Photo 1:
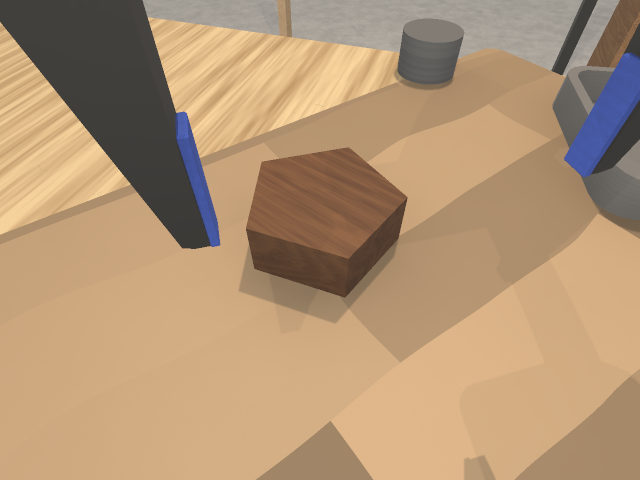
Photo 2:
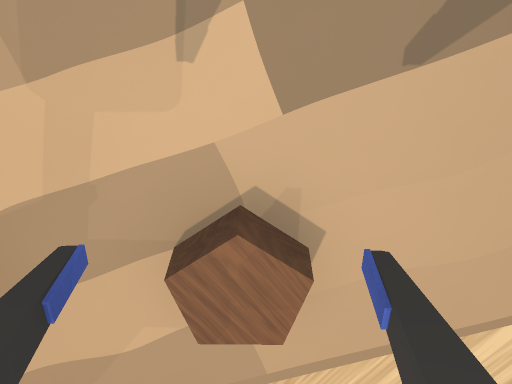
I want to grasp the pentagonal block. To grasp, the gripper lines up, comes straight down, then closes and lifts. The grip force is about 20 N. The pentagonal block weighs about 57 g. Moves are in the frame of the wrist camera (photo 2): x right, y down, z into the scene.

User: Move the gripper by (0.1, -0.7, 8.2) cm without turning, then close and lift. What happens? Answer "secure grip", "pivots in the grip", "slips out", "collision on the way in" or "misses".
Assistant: slips out

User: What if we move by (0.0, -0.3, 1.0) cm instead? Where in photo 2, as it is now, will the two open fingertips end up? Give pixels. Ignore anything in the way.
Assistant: (98, 239) and (355, 243)

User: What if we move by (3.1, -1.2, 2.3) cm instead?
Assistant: (199, 211) and (434, 215)
